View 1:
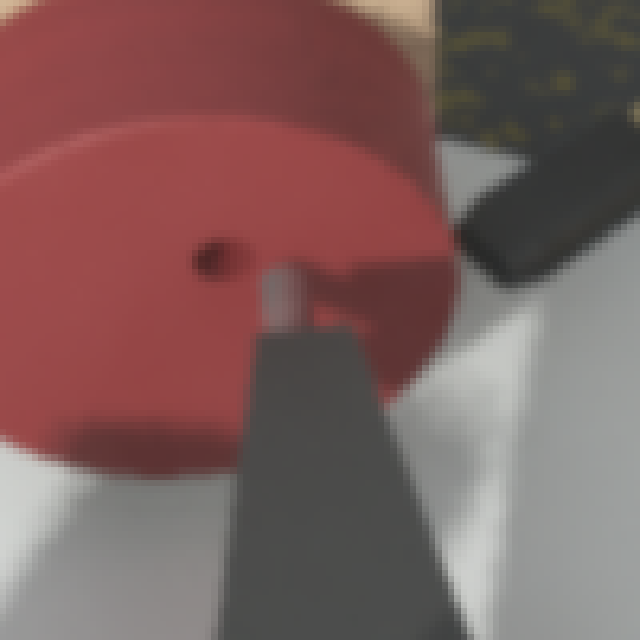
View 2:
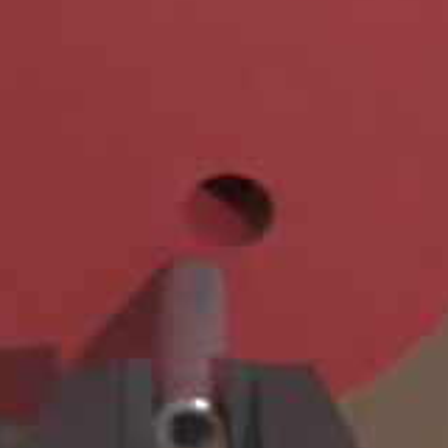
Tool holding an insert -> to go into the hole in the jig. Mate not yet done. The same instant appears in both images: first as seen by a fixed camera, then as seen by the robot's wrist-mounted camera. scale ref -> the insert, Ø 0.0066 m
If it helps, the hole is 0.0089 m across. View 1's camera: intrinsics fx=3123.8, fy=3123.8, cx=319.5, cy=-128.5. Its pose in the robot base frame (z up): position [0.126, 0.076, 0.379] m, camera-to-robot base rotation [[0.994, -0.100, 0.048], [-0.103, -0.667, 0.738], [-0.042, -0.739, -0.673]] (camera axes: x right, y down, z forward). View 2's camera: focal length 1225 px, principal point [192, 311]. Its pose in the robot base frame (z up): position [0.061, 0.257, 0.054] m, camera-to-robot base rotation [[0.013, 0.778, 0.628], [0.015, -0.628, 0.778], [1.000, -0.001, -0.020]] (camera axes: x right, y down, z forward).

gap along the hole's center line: 1.8 mm
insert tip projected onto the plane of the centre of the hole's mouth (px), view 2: [192, 275]
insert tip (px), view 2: [192, 286]
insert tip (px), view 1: [284, 282]
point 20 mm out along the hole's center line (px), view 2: [230, 345]
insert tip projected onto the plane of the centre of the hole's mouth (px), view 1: [283, 271]
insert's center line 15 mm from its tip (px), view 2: [189, 387]
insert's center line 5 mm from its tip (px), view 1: [287, 310]
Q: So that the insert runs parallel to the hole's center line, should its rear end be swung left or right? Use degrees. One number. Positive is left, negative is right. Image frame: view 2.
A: 0.0
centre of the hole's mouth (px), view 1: [224, 260]
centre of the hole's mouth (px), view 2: [228, 212]
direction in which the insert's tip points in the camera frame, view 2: [0.01, -0.63, 0.78]
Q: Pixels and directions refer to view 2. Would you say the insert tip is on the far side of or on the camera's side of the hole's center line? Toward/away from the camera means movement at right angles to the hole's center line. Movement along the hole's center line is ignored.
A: far side
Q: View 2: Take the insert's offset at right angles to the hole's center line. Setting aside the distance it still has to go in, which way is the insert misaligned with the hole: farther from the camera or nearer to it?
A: Farther
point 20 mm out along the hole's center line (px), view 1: [237, 375]
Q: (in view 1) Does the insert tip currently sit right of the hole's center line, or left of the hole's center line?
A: right
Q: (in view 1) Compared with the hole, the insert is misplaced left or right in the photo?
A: Right
